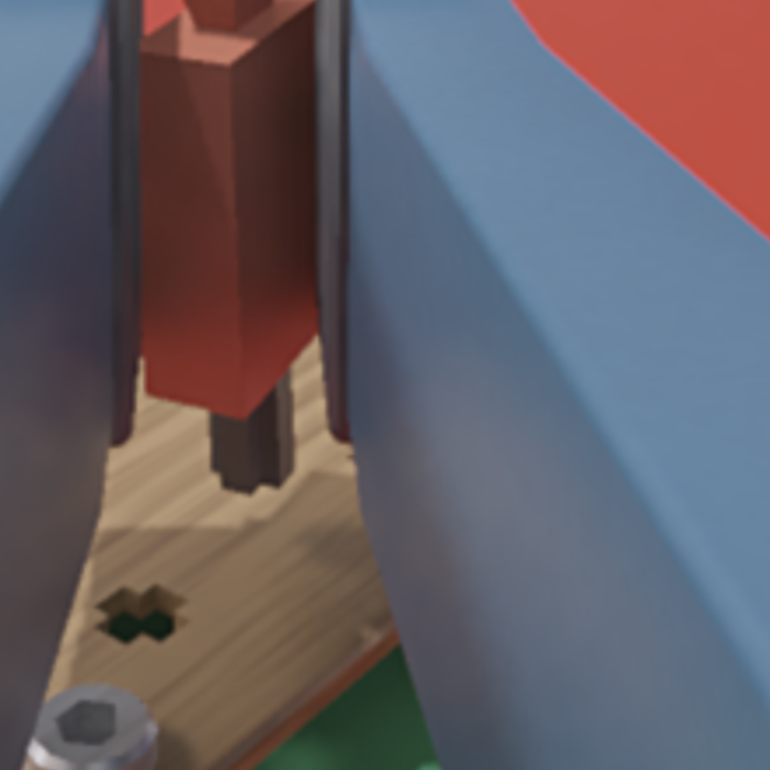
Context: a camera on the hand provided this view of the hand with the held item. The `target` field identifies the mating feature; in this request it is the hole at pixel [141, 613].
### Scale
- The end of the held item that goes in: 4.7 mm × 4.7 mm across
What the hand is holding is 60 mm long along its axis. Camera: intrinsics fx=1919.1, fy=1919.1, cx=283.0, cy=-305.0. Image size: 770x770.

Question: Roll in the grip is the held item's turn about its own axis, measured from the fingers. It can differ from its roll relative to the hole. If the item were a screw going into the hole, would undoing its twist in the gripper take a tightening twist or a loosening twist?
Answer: It would take a loosening twist of 27 degrees.
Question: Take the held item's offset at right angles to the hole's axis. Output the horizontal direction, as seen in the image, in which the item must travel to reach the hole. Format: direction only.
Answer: left
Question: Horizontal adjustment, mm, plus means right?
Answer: -6.6 mm
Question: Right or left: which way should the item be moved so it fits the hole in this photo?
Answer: left
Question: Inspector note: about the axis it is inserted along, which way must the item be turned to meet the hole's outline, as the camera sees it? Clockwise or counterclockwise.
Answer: clockwise
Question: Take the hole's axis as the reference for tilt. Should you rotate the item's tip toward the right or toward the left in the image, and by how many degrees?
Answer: Toward the left, 2°
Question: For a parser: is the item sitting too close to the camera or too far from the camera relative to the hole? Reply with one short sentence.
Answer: It is too far from the camera.
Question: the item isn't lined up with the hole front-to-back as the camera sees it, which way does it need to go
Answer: forward, toward the camera
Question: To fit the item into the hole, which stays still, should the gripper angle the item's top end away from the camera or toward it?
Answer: Angle the top end 2 degrees away from the camera.
